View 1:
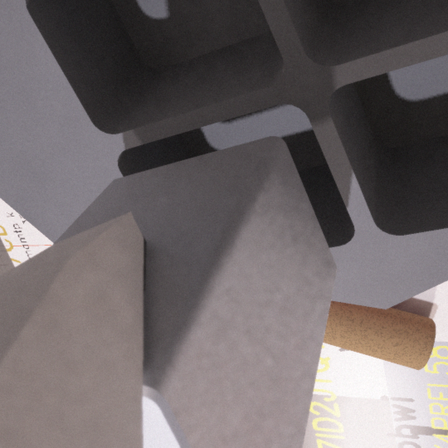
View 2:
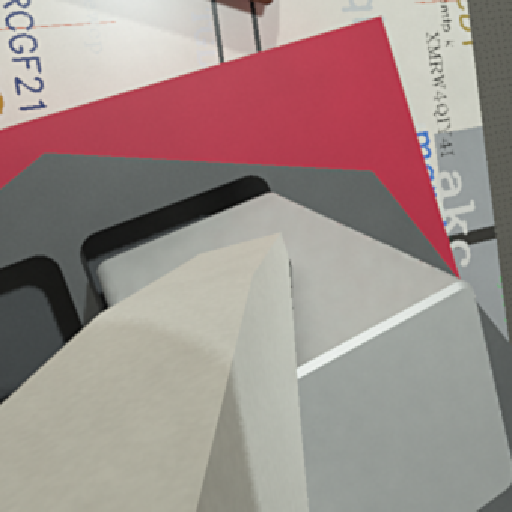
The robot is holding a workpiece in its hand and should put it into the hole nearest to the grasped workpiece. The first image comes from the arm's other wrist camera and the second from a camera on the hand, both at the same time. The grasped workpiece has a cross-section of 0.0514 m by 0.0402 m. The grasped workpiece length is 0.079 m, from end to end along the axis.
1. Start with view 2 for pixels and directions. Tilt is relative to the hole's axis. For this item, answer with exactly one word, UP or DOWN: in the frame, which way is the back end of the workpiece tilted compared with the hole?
DOWN
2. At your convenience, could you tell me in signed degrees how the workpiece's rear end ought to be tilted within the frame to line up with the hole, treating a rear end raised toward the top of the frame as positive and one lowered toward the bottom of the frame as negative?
+6.8°
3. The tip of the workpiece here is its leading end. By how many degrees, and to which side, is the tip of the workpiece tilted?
3.6° to the left
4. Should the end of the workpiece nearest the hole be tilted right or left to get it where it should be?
right
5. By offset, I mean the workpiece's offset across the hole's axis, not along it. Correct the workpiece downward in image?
No
